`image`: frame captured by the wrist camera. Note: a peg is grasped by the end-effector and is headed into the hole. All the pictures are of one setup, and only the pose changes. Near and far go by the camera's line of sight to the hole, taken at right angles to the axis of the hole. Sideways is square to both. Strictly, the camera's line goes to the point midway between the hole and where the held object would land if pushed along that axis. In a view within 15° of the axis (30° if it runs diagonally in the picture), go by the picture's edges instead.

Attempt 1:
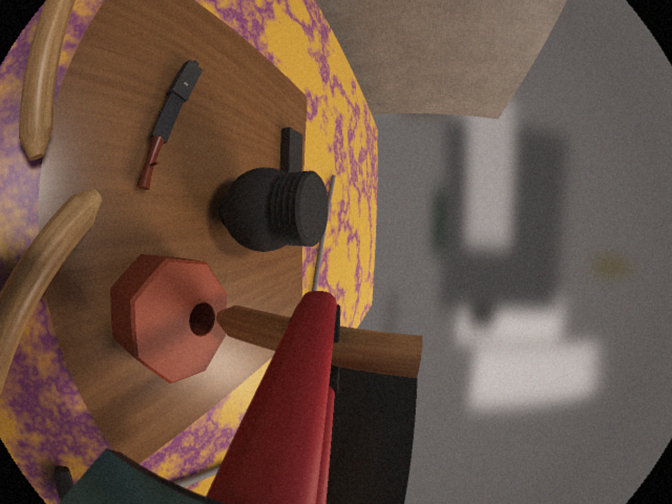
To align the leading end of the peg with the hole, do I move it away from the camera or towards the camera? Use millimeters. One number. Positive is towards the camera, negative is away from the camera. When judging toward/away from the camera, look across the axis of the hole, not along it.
6.5
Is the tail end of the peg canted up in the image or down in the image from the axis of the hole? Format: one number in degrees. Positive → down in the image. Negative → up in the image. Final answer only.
0
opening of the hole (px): [202, 319]
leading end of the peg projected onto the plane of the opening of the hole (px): [212, 314]

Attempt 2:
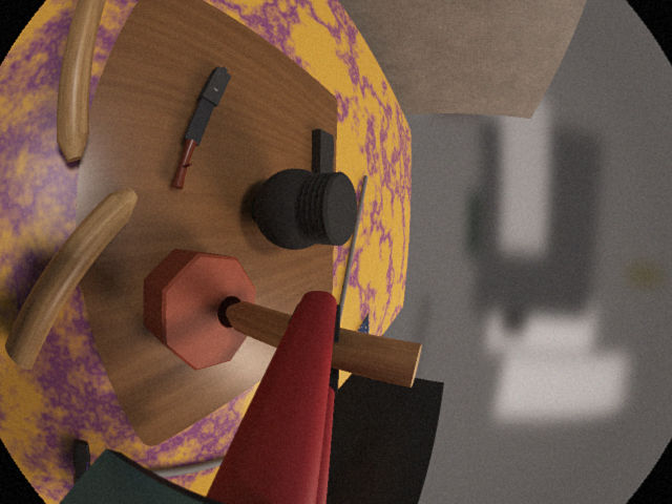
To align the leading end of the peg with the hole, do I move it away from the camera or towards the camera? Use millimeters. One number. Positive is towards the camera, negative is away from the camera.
0.0
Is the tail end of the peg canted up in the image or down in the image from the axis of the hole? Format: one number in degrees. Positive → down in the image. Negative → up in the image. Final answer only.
0
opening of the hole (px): [230, 311]
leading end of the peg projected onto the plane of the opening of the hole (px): [230, 311]

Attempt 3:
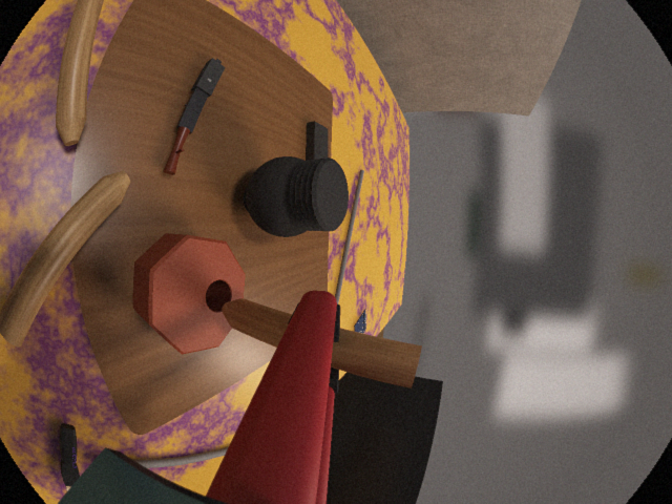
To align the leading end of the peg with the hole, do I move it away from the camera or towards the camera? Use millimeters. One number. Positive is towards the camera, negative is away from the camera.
3.4
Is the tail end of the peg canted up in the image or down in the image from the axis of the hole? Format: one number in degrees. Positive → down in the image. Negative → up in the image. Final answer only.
1
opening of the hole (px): [219, 296]
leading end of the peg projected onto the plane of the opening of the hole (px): [220, 306]

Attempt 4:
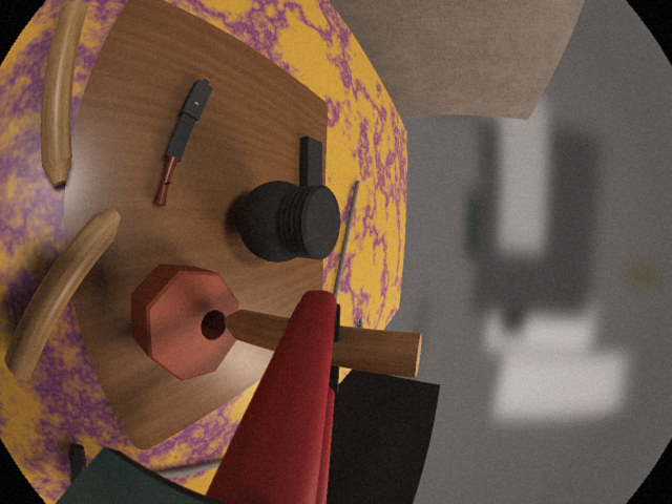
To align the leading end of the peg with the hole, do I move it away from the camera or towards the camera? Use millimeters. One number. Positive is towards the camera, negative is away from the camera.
1.2
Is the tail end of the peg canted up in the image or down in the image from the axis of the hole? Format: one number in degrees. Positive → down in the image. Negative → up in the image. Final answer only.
-5
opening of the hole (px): [214, 325]
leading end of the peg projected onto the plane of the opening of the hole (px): [219, 316]

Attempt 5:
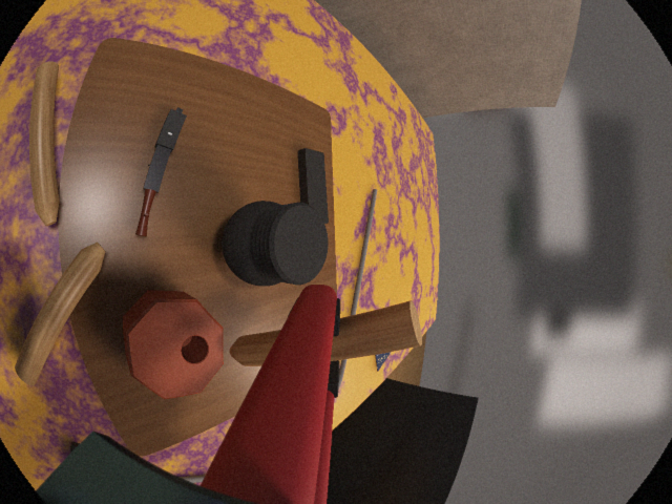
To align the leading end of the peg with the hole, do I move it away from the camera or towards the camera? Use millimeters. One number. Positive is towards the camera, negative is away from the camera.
9.6
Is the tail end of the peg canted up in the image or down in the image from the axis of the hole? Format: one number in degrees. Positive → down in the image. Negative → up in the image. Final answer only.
-22
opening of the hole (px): [195, 350]
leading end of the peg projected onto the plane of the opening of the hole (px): [219, 341]

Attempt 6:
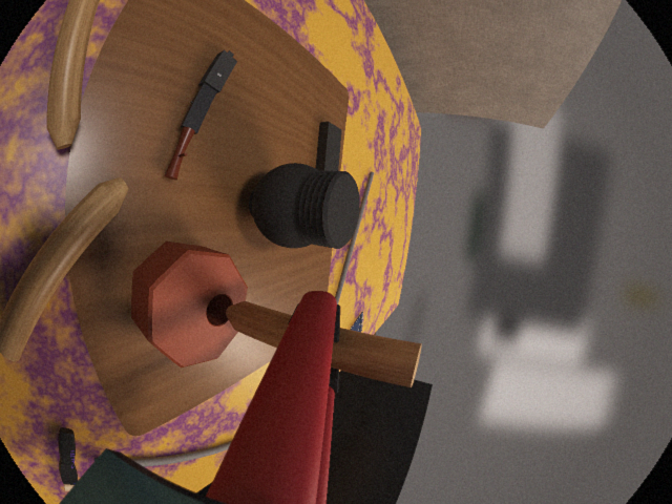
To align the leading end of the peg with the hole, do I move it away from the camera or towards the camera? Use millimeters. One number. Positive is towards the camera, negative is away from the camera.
6.4
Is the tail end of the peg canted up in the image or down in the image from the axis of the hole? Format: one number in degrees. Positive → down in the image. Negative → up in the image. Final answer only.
-4
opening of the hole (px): [220, 310]
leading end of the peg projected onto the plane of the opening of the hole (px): [229, 311]

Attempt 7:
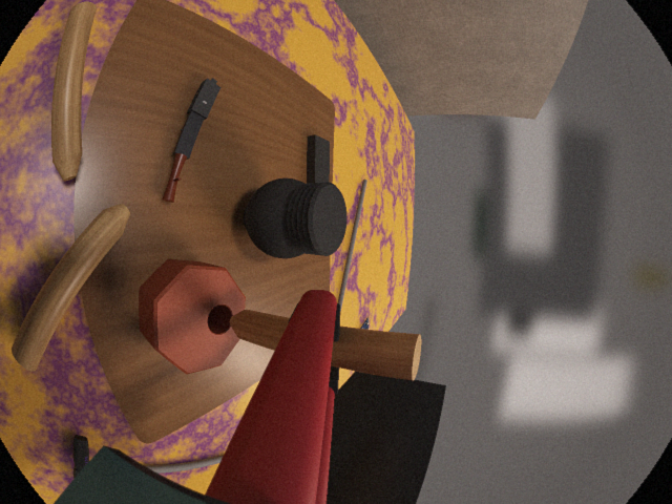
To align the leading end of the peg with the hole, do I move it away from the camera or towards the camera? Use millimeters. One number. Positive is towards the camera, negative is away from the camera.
3.0
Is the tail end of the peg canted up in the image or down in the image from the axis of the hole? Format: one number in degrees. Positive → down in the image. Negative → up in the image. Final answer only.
-5
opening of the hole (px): [220, 319]
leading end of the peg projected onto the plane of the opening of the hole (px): [225, 317]

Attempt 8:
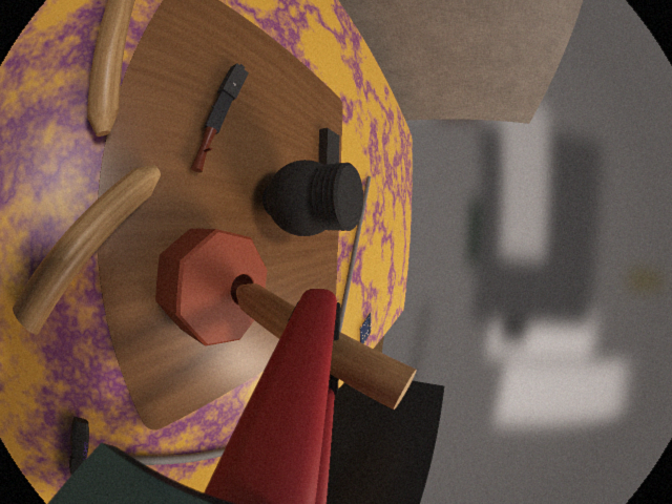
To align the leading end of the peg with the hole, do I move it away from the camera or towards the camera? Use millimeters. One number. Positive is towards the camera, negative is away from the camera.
-2.0
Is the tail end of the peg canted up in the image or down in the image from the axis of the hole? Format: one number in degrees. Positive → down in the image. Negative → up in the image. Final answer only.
13
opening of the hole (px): [243, 289]
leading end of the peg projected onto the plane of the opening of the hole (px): [240, 290]
